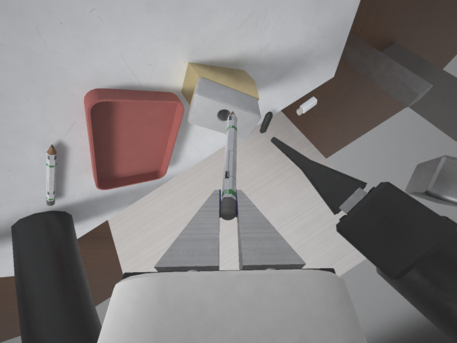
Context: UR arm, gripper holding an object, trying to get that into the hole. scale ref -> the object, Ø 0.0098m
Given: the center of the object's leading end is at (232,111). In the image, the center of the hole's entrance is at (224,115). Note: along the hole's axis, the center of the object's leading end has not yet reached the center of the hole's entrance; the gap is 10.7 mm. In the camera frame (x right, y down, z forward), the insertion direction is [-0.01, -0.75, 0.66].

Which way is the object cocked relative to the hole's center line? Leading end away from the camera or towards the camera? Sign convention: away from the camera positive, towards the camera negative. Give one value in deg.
1

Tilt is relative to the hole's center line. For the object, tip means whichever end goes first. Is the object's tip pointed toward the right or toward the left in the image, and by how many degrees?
Toward the right, 3°

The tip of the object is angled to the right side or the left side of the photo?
It is angled to the right side.
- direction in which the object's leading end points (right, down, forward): [0.04, -0.73, 0.68]
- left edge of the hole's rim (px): (217,115)

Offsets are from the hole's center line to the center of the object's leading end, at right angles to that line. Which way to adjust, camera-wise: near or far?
Far.

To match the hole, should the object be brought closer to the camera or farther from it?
Farther
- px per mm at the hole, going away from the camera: 0.8
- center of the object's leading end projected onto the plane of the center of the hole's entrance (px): (232,105)
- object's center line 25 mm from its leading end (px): (232,125)

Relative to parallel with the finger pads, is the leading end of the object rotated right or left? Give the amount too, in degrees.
4° right
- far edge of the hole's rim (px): (224,121)
